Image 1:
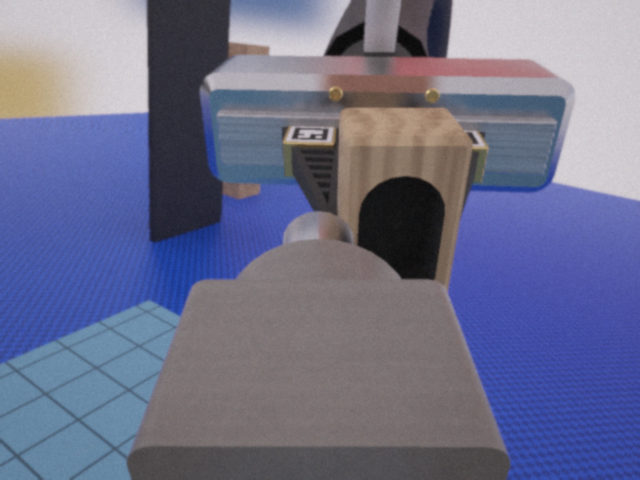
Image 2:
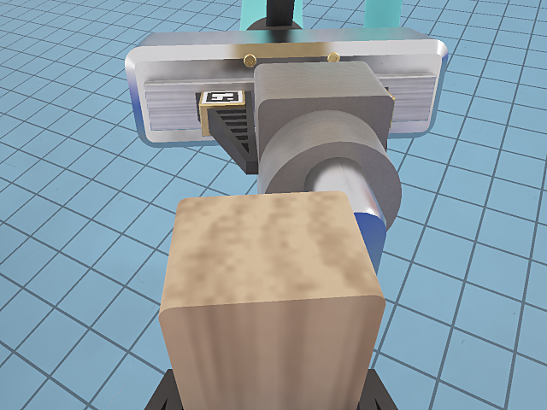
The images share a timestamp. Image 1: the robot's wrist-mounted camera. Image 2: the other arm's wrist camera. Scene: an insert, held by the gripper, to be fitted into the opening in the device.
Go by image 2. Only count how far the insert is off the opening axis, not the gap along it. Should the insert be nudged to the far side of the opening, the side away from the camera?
No

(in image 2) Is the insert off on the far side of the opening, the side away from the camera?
Yes

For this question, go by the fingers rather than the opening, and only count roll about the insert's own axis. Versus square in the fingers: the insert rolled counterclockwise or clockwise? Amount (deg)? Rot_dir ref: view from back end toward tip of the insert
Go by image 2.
0 degrees
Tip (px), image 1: (318, 271)
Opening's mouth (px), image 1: (398, 246)
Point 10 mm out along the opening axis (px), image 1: (405, 272)
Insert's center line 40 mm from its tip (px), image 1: (318, 434)
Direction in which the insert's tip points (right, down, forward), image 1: [0.00, -0.50, 0.86]
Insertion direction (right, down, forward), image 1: [0.00, -0.50, 0.86]
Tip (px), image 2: (348, 264)
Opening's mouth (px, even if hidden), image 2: (265, 293)
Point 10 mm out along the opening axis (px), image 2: (262, 256)
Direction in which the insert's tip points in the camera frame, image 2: [0.08, 0.61, -0.79]
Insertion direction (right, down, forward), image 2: [0.08, 0.61, -0.79]
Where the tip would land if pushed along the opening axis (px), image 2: (356, 292)
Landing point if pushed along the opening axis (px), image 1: (318, 251)
